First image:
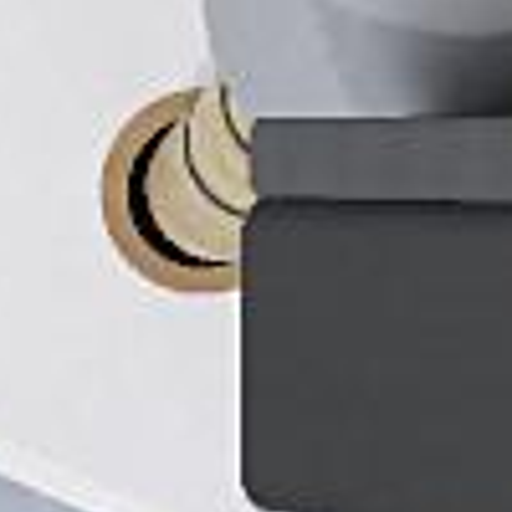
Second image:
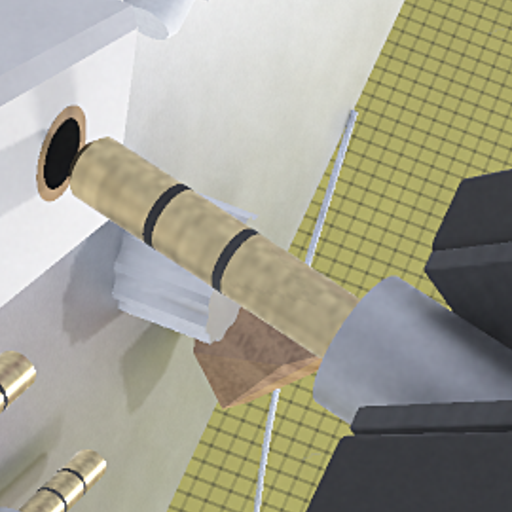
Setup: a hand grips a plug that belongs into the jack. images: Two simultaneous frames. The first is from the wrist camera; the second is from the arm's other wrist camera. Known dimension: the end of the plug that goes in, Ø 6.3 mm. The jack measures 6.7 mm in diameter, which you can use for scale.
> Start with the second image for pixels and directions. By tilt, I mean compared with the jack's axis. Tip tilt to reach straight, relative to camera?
8° toward the camera.
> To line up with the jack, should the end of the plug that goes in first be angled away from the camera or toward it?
toward
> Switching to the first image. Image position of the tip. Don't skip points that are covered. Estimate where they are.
(215, 193)
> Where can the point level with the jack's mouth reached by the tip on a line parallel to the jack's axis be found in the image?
(204, 191)
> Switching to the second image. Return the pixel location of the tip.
(86, 162)
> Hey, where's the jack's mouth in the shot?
(61, 153)
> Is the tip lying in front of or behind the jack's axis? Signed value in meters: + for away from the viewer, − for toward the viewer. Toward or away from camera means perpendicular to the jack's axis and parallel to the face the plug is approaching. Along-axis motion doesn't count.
0.000
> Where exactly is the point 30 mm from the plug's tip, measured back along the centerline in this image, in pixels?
(357, 340)
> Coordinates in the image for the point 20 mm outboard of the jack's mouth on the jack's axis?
(269, 233)
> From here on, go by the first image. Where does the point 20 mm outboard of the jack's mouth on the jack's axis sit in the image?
(312, 205)
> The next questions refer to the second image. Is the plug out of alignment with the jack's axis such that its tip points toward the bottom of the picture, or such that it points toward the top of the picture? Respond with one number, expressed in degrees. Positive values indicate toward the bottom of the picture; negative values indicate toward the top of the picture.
-12
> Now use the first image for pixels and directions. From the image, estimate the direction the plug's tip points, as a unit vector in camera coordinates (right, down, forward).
[-0.32, 0.24, 0.91]
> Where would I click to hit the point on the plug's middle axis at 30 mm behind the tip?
(388, 7)
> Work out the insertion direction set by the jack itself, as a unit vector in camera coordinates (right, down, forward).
[-0.34, 0.00, 0.94]
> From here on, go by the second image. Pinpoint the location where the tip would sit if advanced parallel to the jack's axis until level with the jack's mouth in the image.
(61, 153)
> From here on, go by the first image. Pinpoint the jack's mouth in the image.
(203, 191)
